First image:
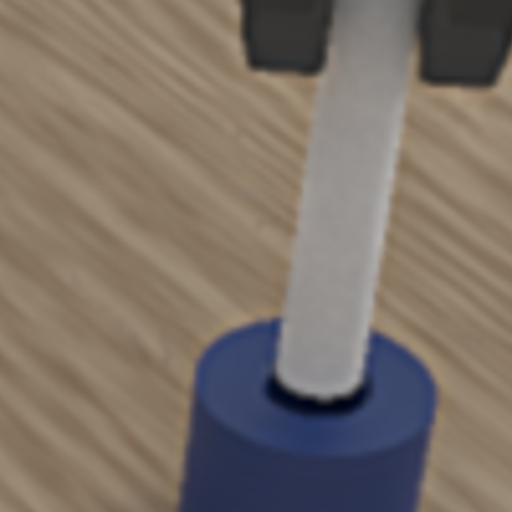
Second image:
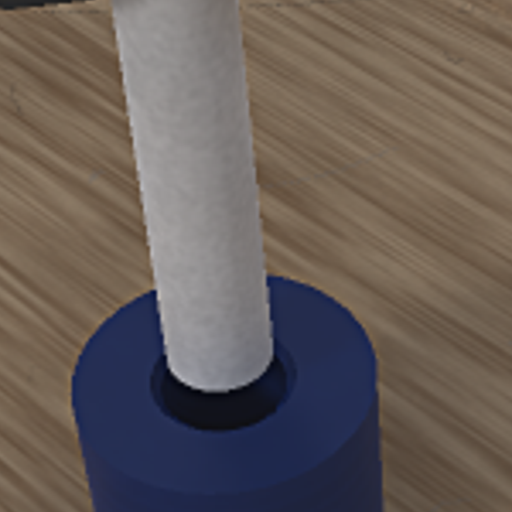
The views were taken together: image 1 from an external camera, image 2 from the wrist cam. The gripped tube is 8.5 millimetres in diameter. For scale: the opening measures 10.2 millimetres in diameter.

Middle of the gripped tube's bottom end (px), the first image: (318, 372)
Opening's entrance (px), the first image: (316, 384)
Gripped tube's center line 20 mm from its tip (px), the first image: (344, 200)
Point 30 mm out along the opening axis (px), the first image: (355, 126)
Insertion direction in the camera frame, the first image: [0.00, 0.75, 0.67]
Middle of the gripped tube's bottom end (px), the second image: (219, 352)
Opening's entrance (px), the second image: (223, 377)
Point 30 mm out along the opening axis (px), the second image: (184, 75)
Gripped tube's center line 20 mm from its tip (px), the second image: (194, 158)
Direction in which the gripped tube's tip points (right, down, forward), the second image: [0.10, 0.65, 0.75]
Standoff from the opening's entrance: 2.1 mm
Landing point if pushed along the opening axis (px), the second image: (222, 370)
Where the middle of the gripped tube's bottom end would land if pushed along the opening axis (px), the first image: (316, 389)
